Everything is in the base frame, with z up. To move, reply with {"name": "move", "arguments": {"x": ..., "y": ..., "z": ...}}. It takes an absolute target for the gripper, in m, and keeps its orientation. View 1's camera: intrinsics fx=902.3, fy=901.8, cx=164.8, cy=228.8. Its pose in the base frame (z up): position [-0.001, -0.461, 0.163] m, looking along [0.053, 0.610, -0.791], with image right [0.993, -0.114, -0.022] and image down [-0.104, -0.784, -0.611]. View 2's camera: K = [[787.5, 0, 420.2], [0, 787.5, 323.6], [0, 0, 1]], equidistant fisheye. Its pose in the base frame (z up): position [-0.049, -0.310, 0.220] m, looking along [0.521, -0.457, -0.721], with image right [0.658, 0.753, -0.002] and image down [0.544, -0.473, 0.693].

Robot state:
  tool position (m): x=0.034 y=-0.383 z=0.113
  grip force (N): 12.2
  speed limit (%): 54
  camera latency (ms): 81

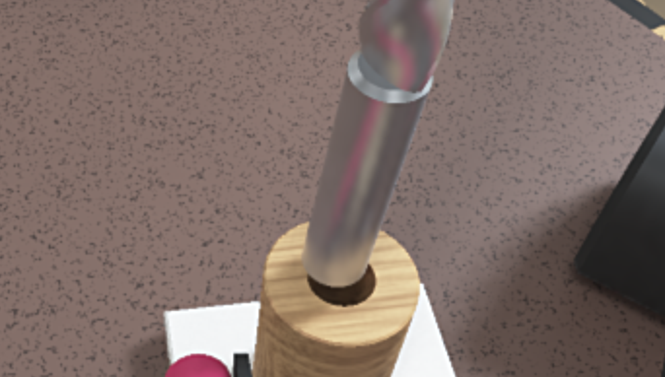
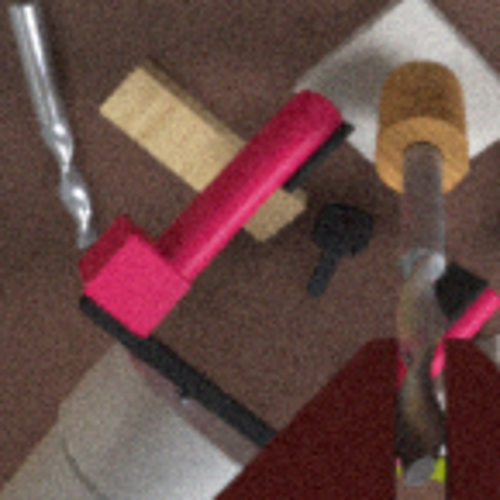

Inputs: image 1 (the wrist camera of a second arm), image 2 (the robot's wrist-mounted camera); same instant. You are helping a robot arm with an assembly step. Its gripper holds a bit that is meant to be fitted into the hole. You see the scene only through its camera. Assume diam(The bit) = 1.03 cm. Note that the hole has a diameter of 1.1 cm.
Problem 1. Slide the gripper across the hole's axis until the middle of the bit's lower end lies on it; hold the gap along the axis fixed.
{"name": "move", "arguments": {"x": 0.035, "y": -0.384, "z": 0.113}}
